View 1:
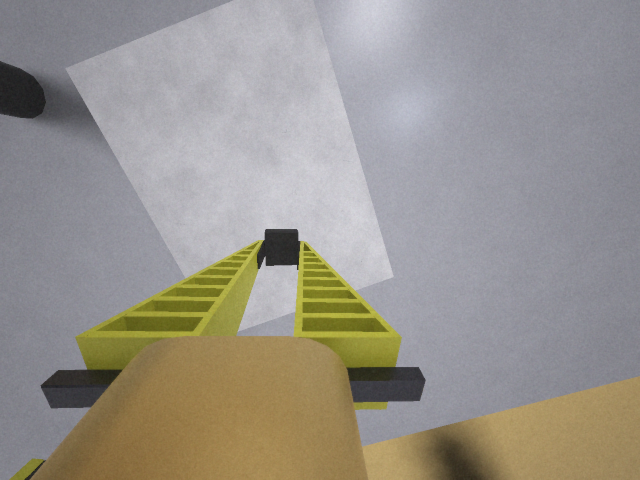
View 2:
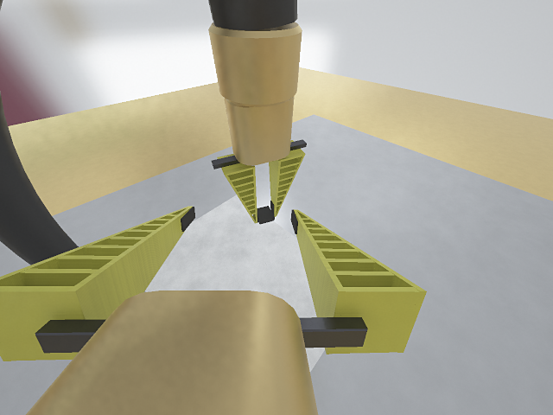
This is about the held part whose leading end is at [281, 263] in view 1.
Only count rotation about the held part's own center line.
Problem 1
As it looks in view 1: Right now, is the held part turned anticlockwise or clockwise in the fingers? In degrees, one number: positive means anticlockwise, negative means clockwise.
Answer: 6
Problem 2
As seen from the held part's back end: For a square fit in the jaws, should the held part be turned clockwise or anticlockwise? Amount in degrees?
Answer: Clockwise, 6 degrees
